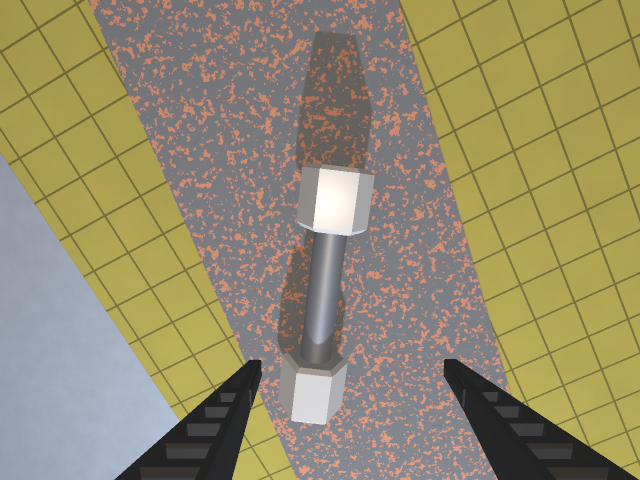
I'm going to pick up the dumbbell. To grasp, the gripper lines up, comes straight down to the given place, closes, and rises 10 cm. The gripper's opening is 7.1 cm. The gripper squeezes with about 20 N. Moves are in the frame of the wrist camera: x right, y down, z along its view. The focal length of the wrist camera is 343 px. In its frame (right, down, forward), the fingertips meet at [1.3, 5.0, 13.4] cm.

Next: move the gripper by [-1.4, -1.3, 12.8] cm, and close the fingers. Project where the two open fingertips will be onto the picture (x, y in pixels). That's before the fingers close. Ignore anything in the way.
[272, 288] and [365, 288]

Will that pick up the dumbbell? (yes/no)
yes

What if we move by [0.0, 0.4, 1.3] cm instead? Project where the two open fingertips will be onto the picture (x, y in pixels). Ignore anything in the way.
[266, 367] and [432, 366]

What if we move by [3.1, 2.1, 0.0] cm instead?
[339, 421] and [522, 420]
